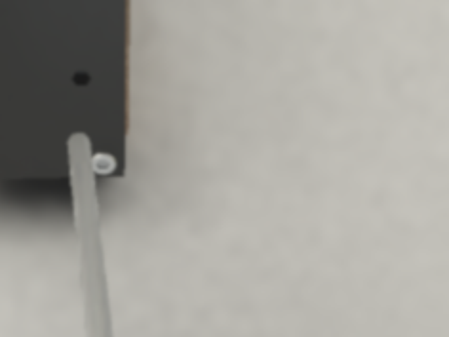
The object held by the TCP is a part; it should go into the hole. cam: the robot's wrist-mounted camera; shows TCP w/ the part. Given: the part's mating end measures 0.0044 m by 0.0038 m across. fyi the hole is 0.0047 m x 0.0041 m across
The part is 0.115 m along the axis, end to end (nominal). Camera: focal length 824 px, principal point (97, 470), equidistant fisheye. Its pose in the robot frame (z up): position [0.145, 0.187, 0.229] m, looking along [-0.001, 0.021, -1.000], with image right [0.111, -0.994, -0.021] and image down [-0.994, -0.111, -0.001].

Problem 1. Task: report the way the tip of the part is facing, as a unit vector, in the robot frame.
[0.84, 0.18, -0.51]

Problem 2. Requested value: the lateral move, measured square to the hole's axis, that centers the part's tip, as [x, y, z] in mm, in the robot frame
[-1.2, 0.0, -2.0]

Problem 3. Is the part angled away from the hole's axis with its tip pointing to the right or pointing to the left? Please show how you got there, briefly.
Tip at (78, 140)
50 mm back along its center line: (98, 321)
If it were straight, that would be at (71, 324)
The difference has a component of 26.5 px to the right
At about 6.13 px/mm, that's 26.5 / 6.13 = 4.3 mm
Its rear end leans asin(4.3 / 50) = 5° that way, so its tip points to the left
Answer: Left

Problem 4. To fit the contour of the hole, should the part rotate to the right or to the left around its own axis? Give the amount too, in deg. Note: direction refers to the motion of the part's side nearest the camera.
Can't tell exactly from this view: somewhere between 10° left and 19° right. I'd look again from closer, or from another side.

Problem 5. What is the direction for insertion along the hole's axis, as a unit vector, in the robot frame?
[0.86, 0.10, -0.50]

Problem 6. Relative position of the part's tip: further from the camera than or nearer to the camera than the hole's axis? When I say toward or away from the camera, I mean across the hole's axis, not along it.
Nearer

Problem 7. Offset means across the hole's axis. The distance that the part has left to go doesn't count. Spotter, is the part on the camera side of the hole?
Yes
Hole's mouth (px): (81, 78)
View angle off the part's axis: 36°
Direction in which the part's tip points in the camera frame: [-0.08, -0.86, 0.51]
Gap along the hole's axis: 27.5 mm
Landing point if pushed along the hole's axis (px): (81, 70)
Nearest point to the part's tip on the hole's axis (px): (78, 149)
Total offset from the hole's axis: 2.3 mm
